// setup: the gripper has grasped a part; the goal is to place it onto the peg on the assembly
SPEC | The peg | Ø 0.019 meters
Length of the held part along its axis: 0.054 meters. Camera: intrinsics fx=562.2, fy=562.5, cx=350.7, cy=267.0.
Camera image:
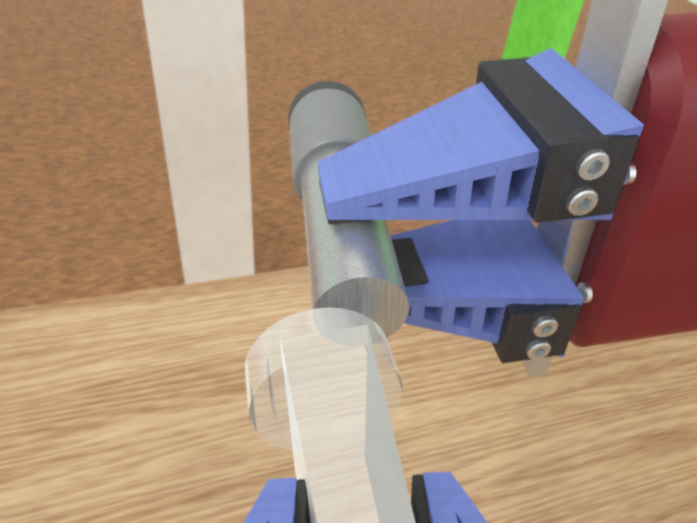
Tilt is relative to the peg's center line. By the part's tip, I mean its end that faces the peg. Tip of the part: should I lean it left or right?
Right.

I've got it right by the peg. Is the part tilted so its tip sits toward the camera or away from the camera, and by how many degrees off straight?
Tip away from the camera, 2°

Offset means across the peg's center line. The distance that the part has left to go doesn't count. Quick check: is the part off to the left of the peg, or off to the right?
It's off to the left.

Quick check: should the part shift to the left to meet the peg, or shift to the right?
It should shift to the right.

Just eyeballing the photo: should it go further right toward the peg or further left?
It should go further right.

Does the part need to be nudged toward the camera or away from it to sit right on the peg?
Toward it
